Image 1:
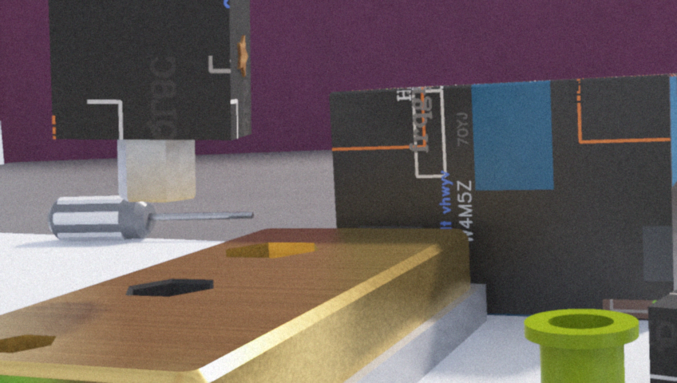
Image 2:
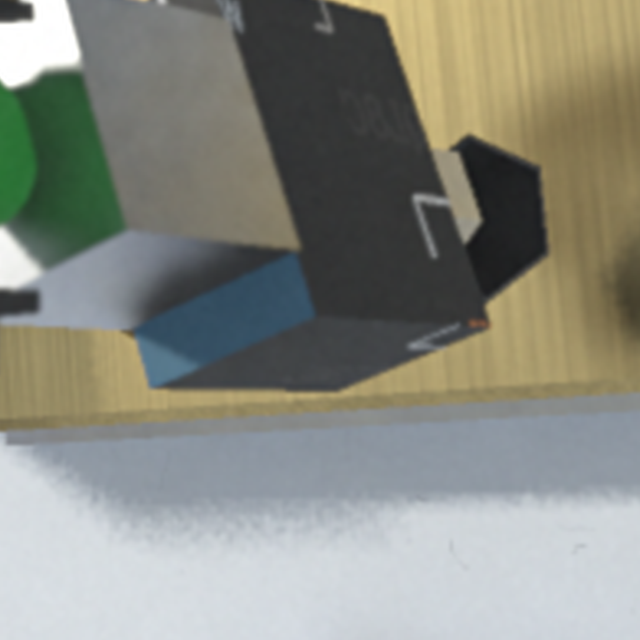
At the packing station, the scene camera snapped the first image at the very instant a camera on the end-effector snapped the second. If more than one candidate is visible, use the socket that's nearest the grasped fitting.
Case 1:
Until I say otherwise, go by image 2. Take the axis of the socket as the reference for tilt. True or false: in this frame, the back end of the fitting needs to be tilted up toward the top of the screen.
False

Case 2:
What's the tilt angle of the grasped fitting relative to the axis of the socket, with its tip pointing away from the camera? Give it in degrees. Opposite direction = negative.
-1

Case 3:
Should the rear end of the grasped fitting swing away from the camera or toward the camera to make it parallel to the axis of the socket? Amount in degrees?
Toward, 1 deg

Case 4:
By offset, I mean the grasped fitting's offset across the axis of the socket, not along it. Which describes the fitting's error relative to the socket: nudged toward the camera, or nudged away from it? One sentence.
It's nudged toward the camera.

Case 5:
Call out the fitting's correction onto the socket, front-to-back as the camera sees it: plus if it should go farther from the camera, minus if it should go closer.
+2.6 mm

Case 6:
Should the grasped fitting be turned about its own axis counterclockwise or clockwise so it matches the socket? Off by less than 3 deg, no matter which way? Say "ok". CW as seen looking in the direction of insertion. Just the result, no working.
Clockwise

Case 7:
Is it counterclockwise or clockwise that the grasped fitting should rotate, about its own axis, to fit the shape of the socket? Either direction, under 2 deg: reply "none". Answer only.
Clockwise

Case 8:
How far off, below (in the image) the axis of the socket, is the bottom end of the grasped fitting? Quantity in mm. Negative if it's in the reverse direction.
-0.5
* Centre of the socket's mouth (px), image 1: (170, 287)
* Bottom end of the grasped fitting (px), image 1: (157, 197)
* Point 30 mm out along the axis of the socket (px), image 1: (159, 129)
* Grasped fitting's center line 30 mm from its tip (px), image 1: (153, 35)
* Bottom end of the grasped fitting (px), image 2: (419, 211)
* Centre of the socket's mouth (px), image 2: (476, 218)
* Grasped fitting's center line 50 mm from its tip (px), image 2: (123, 168)
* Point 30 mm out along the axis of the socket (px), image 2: (333, 213)
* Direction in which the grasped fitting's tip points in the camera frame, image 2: [0.63, 0.11, 0.77]
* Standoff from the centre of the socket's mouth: 17.5 mm
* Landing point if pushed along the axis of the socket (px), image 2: (498, 214)
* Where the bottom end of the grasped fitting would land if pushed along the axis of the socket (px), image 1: (163, 290)
